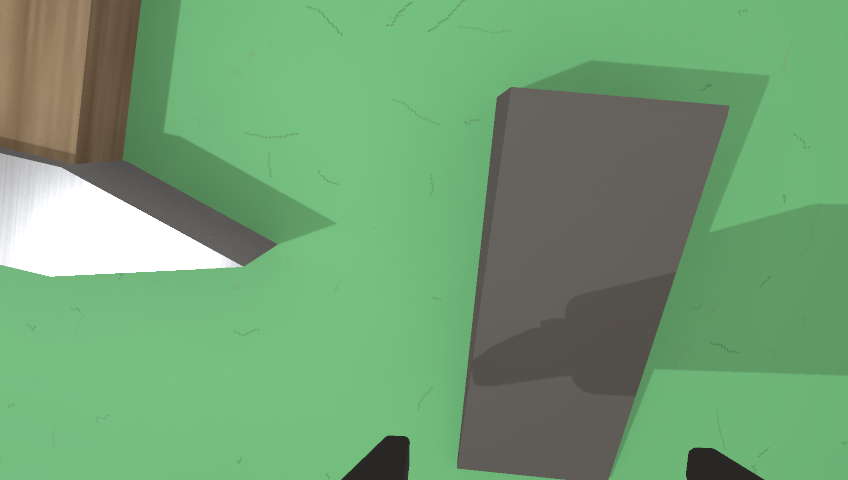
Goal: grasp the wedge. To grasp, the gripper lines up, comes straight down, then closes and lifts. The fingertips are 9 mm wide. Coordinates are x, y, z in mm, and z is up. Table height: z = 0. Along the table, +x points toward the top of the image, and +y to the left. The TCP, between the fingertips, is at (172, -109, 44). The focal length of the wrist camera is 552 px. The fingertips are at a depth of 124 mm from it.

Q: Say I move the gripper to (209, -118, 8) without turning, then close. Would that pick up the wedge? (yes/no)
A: yes
